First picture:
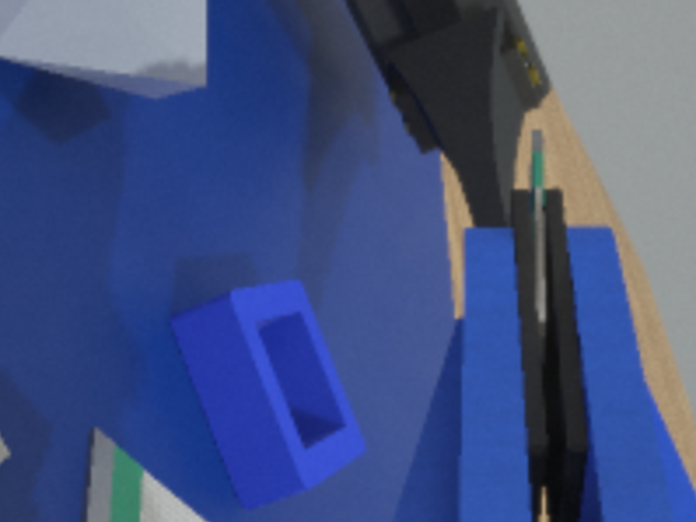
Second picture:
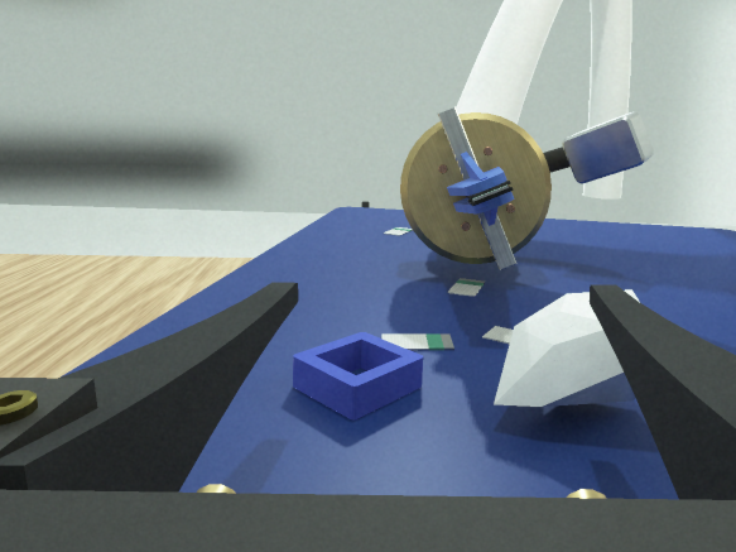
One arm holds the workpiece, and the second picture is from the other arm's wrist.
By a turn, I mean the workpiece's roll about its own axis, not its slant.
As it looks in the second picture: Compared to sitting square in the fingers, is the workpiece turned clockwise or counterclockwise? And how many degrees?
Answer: 0°
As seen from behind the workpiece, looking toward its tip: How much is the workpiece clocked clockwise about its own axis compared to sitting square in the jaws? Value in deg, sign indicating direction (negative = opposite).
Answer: 0
